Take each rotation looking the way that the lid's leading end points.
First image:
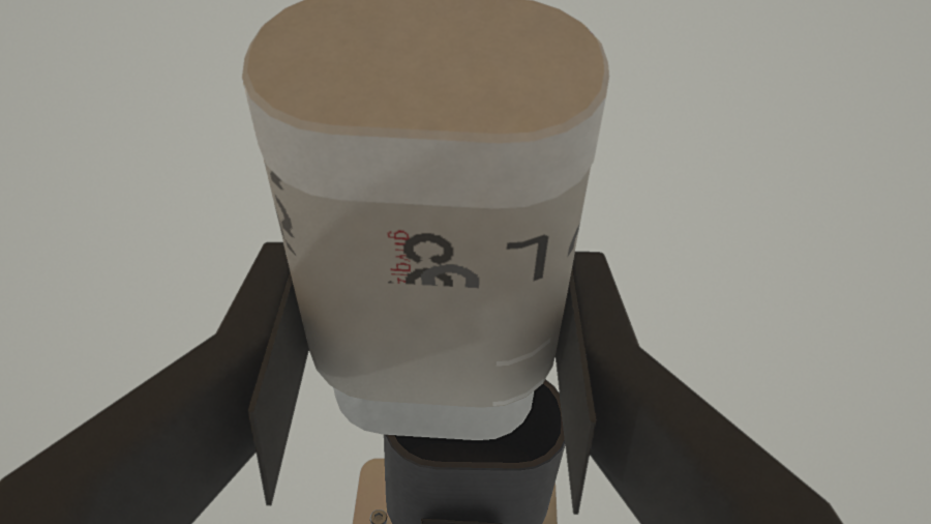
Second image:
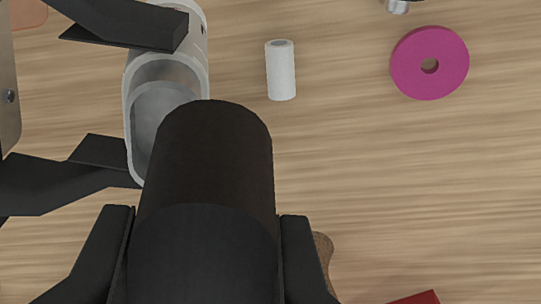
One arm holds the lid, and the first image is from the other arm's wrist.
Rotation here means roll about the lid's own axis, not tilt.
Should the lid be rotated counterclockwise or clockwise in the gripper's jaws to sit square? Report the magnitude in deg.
counterclockwise, 3 deg
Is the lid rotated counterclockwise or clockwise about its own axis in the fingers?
clockwise
